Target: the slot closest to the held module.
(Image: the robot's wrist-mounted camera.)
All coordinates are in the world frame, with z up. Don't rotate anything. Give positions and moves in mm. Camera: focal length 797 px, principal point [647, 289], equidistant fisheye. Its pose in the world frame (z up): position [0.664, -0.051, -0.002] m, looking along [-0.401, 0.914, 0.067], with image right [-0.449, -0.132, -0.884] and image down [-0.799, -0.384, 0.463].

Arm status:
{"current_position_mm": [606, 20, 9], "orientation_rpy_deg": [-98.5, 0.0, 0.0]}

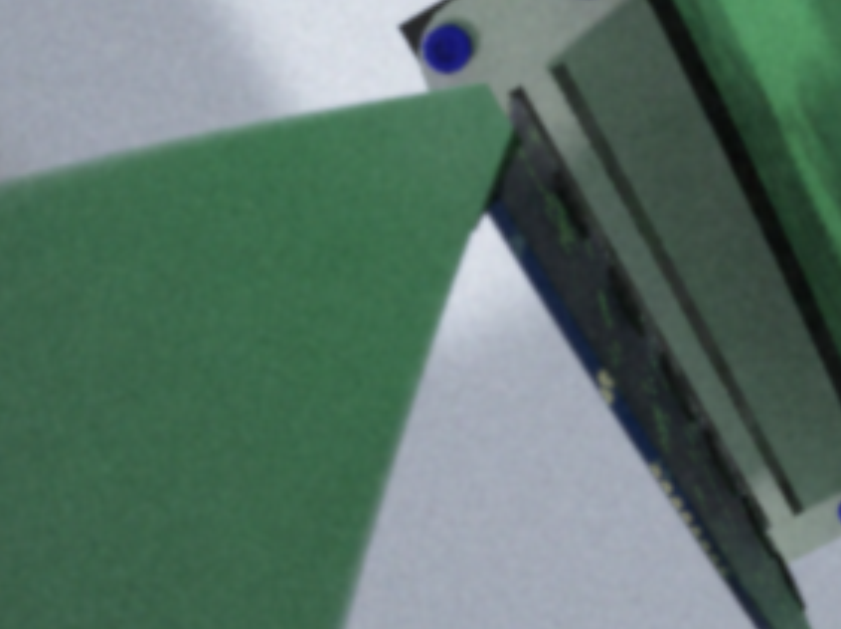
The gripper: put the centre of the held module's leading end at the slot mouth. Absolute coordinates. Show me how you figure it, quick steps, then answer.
Now at [606, 20, 9]
Move by [0, 8, 0]
x: 606 + 0 = 606
y: 20 + 8 = 28
z: 9 + 0 = 9
Final answer: [606, 28, 9]

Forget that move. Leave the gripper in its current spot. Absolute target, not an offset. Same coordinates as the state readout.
[606, 20, 9]

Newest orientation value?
[-98.5, 0.0, 0.0]
